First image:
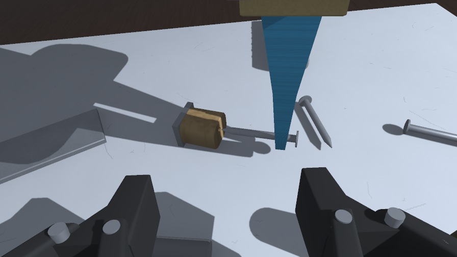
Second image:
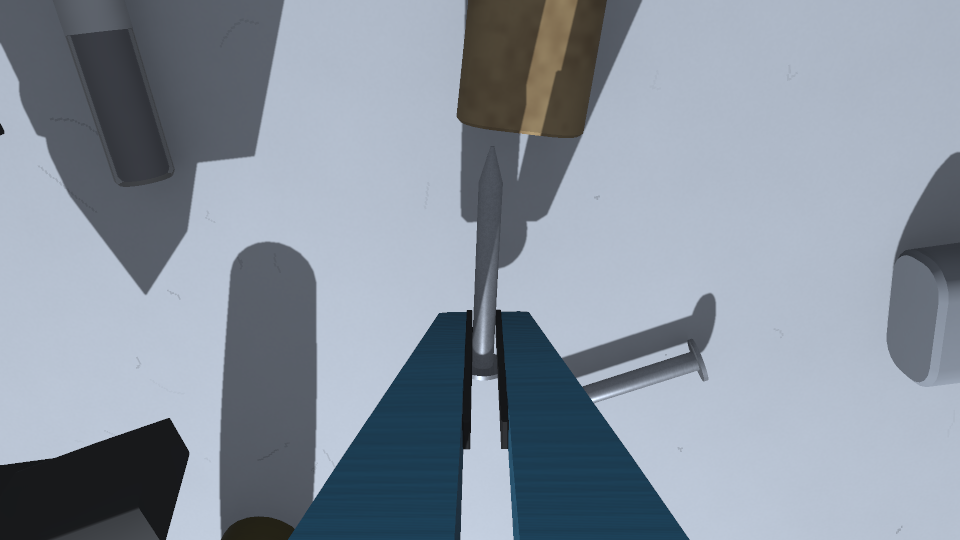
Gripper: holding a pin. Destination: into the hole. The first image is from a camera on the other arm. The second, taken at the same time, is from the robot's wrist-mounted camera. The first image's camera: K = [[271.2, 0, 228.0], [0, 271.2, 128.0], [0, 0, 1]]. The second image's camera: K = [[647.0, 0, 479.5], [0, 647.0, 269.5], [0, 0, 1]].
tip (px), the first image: (221, 129)
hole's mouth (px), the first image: (219, 130)
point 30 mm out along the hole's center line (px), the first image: (263, 139)
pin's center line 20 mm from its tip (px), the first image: (252, 133)
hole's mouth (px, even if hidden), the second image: (509, 125)
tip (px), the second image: (492, 146)
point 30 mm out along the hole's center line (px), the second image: (490, 268)
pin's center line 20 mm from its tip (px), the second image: (487, 246)
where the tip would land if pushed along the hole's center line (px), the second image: (494, 128)
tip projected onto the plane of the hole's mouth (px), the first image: (216, 128)
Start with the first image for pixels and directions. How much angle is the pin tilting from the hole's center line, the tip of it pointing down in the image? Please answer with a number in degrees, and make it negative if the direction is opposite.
3
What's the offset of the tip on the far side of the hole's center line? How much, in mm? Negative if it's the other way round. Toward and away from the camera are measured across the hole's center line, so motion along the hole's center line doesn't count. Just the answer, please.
-6.0
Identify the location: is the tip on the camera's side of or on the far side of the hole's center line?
camera's side
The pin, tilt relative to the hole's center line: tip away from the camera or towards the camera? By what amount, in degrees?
3 degrees towards
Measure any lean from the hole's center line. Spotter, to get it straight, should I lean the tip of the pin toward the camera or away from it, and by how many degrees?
Away from the camera, 3°
